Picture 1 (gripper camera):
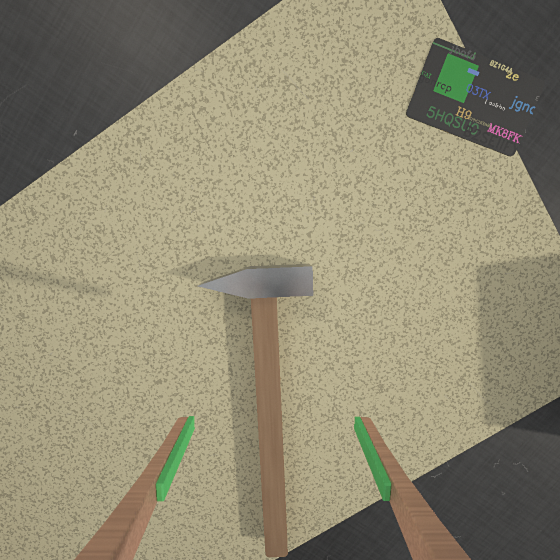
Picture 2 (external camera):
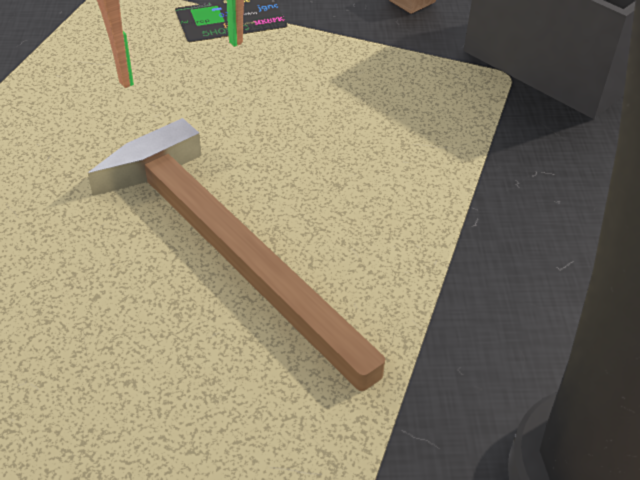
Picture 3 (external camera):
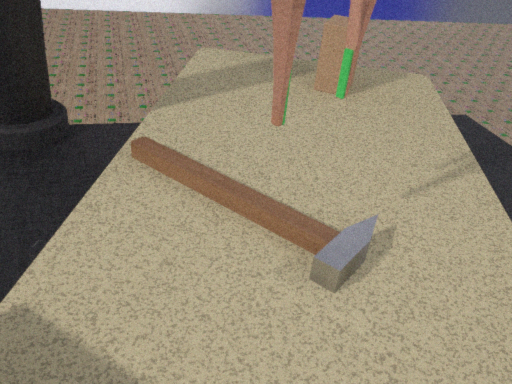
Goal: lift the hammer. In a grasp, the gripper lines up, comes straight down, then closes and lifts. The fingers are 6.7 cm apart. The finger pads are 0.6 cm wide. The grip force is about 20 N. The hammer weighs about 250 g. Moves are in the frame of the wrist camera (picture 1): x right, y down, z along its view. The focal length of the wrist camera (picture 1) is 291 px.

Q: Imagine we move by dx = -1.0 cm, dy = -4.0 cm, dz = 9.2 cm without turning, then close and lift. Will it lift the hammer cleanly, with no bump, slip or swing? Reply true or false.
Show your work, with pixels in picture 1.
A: Open fingertips: [218, 306] and [309, 307]
Their height above the table: 1.2 cm
Way in: clear.
The fingers overlap it by 0.4 cm from their tips.
Width at the pads: 1.8 cm
Once gripped, the pads press on it head-on.
Weight: about 250 g
Center of mass: [267, 305], 0.2 cm horizontally from the middle of where it's gripped
The pads can hold that.
Answer: true

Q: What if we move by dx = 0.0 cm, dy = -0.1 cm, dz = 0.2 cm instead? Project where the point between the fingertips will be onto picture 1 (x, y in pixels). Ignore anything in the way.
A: [274, 416]

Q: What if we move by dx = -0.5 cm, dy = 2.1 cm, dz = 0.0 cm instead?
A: [263, 472]
